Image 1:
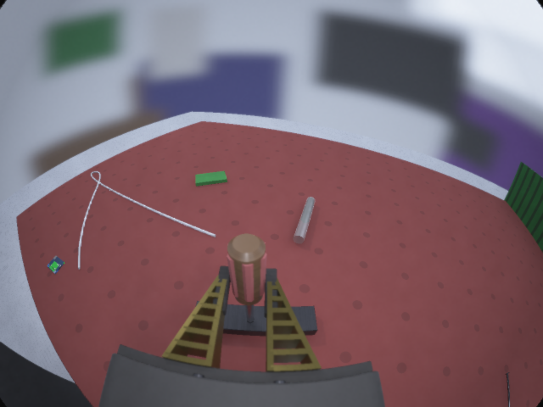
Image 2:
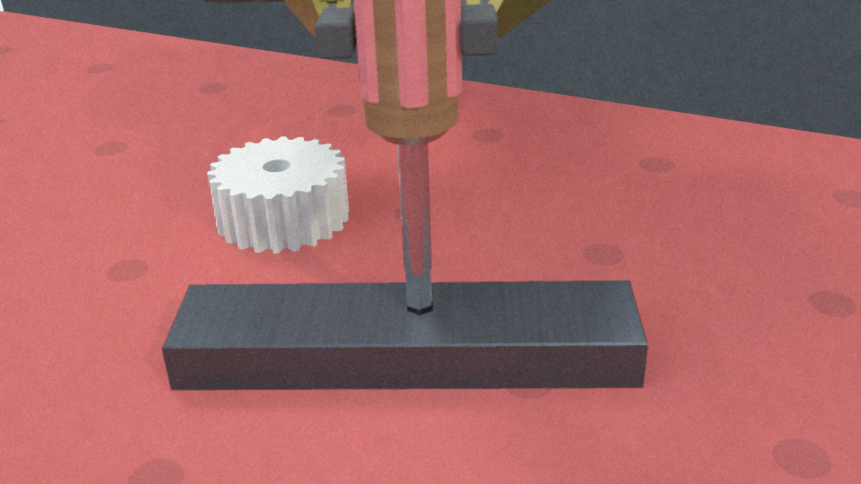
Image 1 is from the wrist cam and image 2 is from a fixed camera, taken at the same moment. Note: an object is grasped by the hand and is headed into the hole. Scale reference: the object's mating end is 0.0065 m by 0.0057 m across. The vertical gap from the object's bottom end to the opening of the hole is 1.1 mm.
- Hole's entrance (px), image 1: [250, 319]
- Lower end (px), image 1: [250, 319]
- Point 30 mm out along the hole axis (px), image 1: [249, 304]
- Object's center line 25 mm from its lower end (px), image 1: [249, 306]
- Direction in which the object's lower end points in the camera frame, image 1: [-0.05, 0.82, 0.57]
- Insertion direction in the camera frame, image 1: [-0.05, 0.82, 0.56]
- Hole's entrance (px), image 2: [420, 306]
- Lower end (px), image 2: [419, 302]
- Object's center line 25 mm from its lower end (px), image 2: [415, 209]
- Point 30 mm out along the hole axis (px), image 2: [415, 194]
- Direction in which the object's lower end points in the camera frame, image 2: [0.03, 0.86, 0.51]
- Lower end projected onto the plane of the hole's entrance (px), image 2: [419, 306]
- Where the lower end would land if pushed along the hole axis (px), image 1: [250, 319]
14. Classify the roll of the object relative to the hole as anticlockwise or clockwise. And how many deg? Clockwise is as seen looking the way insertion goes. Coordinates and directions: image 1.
0 degrees
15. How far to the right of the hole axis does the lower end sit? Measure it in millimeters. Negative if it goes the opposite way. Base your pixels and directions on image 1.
0
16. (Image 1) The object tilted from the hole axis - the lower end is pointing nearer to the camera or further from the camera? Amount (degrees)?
0 degrees
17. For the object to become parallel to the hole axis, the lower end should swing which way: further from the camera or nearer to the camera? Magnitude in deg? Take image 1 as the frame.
0 degrees
